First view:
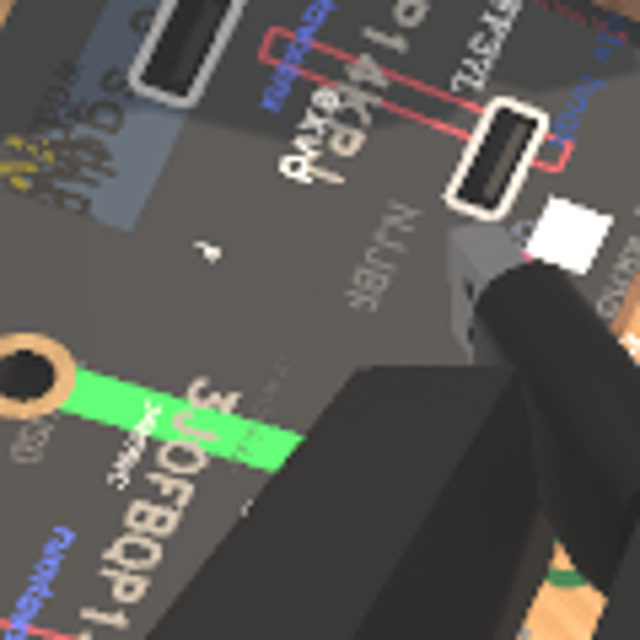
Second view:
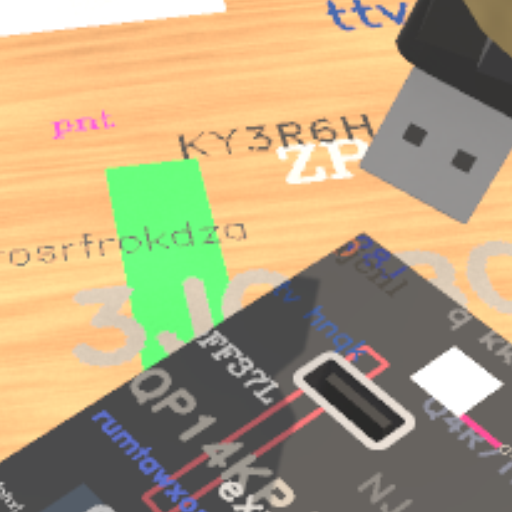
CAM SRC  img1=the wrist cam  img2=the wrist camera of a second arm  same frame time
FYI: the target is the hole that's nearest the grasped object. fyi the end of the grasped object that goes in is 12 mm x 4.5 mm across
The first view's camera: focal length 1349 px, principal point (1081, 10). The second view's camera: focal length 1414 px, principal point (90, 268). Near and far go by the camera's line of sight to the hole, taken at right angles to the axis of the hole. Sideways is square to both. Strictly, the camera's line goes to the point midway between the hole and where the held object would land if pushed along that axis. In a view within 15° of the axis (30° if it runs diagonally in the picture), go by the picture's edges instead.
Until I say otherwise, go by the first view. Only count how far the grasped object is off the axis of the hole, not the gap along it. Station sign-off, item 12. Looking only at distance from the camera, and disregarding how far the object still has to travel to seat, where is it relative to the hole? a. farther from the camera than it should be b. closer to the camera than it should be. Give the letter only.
a
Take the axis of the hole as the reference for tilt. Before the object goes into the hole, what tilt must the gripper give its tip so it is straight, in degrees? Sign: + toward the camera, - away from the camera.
-3.8°
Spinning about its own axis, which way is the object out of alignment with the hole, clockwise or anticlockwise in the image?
It's out anticlockwise.
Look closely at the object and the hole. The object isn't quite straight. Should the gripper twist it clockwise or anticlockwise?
clockwise
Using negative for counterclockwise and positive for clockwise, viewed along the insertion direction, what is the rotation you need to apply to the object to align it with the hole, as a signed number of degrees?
+27.0°
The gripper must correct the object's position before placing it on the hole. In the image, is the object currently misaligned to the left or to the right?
To the right
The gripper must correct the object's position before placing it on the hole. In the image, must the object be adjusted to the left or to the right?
To the left
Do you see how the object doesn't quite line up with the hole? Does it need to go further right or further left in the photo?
It needs to go further left.
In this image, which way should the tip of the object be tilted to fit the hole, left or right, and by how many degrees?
Right, 29.8 degrees
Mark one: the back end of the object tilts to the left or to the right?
right
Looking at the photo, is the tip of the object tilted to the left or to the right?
To the left.
